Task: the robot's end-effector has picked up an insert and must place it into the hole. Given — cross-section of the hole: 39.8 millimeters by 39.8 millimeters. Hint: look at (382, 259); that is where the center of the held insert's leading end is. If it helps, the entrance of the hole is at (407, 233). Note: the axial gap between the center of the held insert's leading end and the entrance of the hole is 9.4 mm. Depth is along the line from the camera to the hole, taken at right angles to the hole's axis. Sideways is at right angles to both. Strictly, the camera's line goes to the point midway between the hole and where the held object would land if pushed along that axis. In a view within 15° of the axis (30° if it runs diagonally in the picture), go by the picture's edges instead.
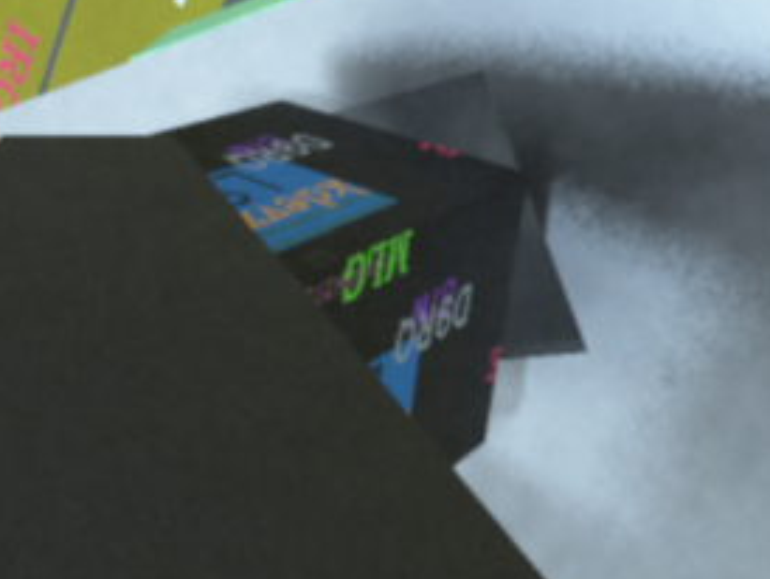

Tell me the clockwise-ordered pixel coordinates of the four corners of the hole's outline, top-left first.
(256, 133), (481, 70), (588, 352), (343, 373)
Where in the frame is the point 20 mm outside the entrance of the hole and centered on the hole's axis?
(336, 281)
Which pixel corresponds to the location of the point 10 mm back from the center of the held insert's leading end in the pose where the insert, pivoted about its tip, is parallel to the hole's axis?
(345, 284)
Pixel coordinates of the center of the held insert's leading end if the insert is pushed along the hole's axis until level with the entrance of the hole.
(414, 237)
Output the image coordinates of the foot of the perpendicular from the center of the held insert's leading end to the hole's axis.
(376, 254)
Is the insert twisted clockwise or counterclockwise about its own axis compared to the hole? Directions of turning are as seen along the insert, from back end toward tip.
Clockwise
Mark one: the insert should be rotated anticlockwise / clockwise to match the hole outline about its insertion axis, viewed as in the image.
anticlockwise
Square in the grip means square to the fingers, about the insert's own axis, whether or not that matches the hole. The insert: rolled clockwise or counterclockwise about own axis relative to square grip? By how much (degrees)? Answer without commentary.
0°
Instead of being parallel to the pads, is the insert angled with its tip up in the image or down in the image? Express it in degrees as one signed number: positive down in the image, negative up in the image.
6
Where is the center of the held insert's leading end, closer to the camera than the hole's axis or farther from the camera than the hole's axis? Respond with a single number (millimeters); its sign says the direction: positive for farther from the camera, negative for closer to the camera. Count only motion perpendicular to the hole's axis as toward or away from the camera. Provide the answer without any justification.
-0.5
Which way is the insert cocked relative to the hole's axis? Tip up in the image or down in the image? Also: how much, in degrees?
5° down
